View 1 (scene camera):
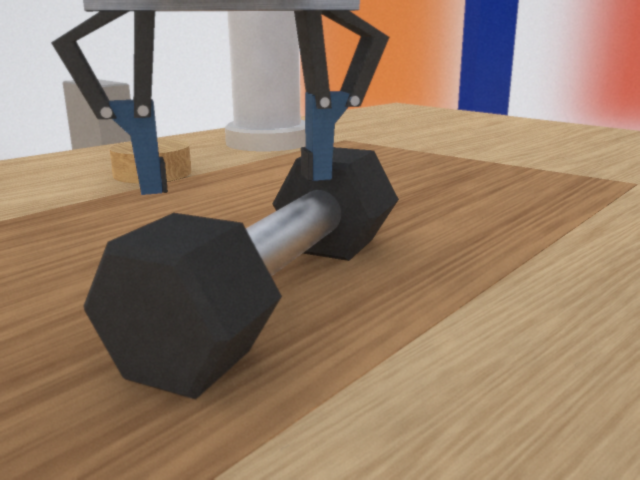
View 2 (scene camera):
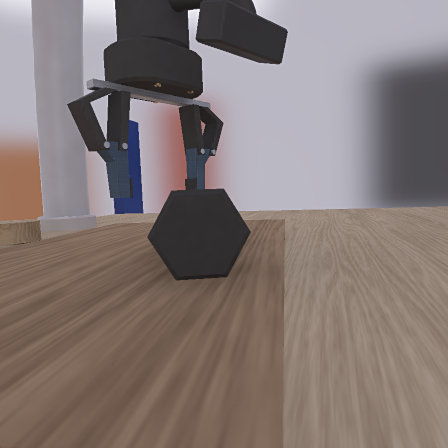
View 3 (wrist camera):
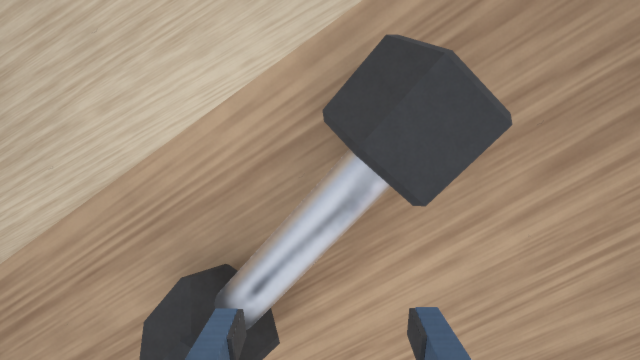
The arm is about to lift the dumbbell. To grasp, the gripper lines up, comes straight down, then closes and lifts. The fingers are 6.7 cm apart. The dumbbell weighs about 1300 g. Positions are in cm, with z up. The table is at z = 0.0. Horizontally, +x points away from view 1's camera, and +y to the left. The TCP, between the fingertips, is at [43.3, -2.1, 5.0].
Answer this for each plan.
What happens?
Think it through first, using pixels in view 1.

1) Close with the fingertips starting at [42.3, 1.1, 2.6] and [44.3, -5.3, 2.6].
Open fingertips: [171, 237] and [305, 223]
Their height above the table: 2.6 cm
Way in: a finger hits the dumbbell at [307, 198].
Answer: A finger hits the dumbbell on the way in.
